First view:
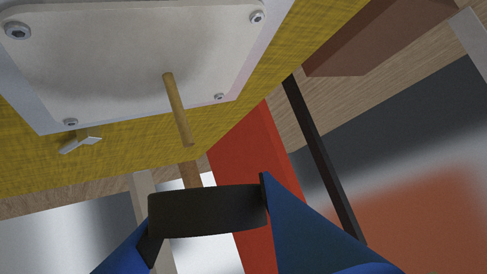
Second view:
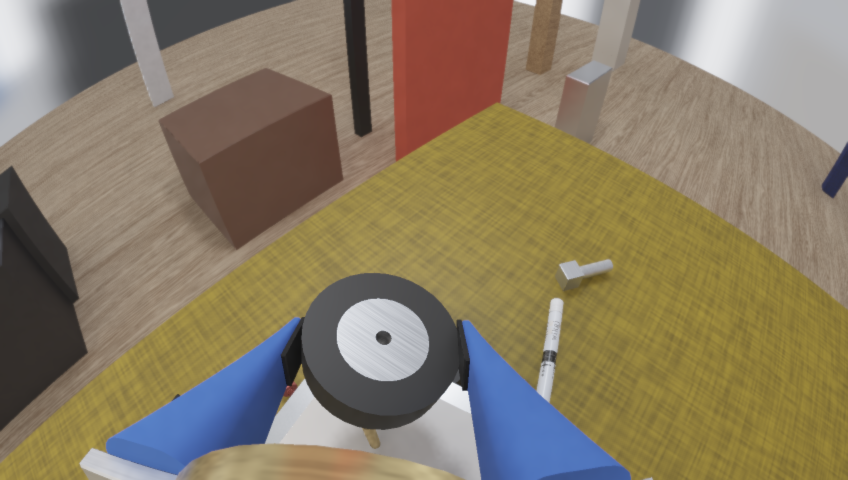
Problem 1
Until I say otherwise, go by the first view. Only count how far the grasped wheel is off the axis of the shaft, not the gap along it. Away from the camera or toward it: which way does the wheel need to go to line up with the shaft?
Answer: toward
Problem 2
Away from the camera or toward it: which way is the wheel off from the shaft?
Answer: away
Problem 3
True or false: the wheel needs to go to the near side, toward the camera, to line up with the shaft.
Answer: True
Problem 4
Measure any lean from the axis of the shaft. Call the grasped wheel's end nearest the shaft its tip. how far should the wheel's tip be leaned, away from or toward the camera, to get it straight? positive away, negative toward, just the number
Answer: +5°
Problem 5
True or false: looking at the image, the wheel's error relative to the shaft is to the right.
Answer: True
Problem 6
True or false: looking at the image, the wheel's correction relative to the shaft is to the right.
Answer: False
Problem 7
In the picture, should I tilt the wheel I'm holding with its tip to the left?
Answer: Yes
